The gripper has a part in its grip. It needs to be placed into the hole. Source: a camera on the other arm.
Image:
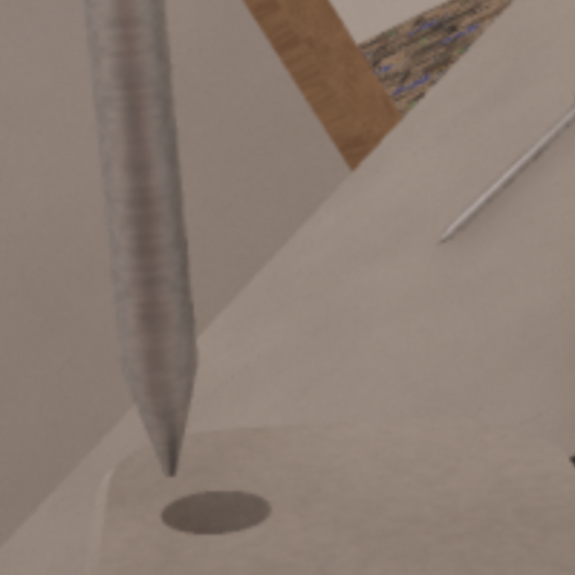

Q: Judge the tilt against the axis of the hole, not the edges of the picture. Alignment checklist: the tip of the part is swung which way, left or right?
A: right
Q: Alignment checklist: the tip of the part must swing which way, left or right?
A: left
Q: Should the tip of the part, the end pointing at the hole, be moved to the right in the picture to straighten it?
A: No
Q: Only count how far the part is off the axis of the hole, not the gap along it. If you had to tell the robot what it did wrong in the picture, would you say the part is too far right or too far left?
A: I'd say it's too far left.
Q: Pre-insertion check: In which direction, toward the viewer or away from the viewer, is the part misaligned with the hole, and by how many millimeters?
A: Away from the viewer, 3.2 mm
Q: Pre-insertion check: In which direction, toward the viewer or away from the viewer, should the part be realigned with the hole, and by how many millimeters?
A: Toward the viewer, 3.2 mm
